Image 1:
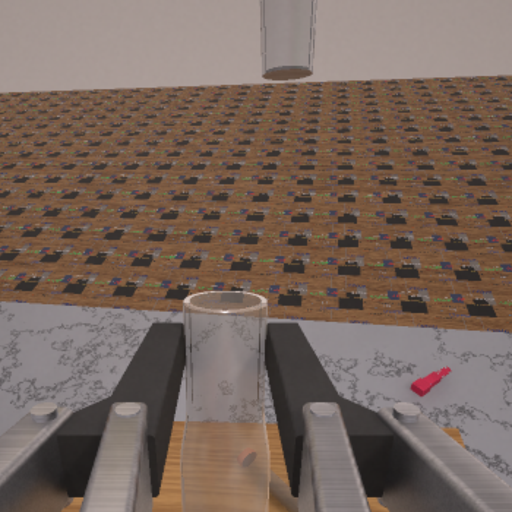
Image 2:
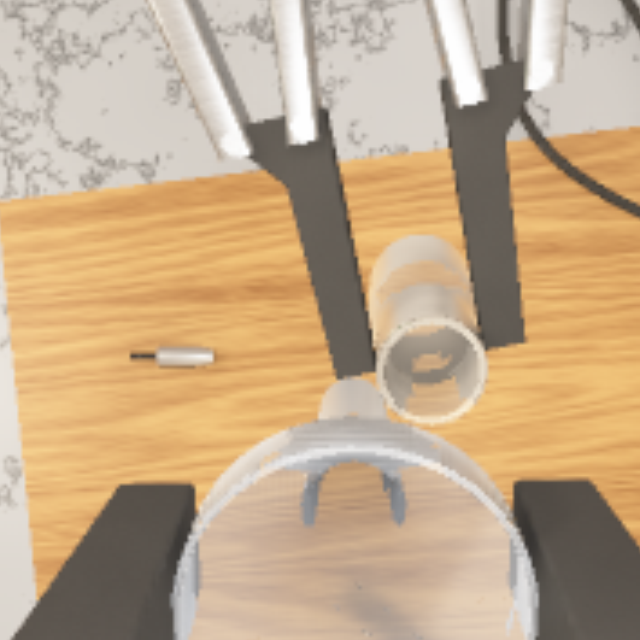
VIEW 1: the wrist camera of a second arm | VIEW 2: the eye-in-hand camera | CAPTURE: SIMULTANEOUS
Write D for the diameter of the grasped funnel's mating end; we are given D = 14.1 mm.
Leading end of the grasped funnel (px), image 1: [287, 75]
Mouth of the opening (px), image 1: [225, 300]
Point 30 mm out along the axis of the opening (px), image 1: [225, 190]
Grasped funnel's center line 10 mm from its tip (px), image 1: [288, 20]
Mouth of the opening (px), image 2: [431, 372]
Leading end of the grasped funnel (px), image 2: [352, 409]
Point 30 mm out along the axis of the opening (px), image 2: [437, 412]
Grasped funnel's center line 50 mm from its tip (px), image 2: [353, 517]
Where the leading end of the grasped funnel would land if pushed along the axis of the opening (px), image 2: [360, 335]
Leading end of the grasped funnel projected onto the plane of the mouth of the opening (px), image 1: [276, 310]
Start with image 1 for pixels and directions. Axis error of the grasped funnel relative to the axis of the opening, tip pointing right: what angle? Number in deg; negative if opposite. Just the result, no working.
2.0
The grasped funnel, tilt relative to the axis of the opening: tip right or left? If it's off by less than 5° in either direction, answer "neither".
neither
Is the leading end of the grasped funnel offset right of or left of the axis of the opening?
Right
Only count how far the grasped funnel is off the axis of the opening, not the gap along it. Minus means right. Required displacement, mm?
14.5 mm
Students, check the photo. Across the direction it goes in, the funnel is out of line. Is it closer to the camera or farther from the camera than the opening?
Closer
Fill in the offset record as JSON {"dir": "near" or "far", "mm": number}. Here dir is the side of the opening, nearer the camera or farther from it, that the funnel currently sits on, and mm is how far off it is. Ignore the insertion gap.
{"dir": "near", "mm": 10.4}
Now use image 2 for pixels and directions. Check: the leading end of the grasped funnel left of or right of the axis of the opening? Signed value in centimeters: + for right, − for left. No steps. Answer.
-1.59
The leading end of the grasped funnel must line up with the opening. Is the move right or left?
Right
